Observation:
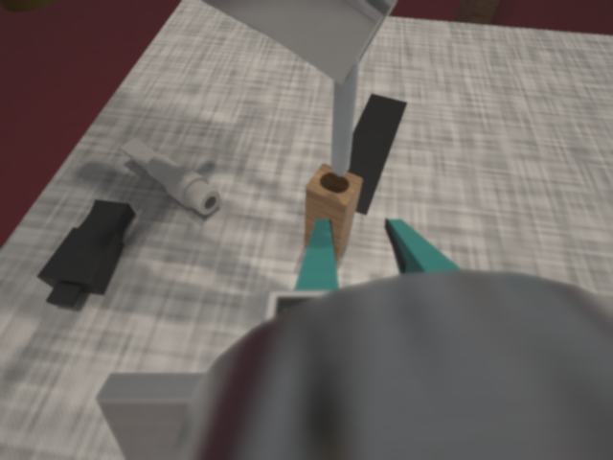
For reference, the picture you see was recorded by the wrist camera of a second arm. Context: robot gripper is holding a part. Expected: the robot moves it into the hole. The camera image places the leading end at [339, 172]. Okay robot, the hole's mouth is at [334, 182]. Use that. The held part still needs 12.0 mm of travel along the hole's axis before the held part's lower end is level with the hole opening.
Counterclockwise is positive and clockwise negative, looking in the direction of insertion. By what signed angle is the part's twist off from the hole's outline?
-16°
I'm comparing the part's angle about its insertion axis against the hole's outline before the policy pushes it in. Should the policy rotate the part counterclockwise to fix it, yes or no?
Yes.
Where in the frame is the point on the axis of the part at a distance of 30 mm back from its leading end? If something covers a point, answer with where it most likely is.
[343, 109]
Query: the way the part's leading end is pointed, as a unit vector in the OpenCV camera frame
[0.03, 0.56, 0.83]
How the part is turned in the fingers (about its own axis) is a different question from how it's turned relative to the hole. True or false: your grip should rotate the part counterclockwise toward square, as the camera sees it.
True
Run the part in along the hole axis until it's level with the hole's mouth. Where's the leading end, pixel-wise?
[336, 191]
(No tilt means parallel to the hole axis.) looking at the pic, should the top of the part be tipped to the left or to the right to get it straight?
right
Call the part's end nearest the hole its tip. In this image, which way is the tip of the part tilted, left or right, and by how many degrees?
Right, 3 degrees
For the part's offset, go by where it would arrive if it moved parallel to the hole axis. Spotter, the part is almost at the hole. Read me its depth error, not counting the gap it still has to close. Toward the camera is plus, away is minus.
+5 mm
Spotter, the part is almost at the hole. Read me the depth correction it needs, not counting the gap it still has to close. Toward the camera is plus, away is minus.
-5 mm
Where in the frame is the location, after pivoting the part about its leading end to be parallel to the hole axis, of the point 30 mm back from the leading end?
[347, 110]
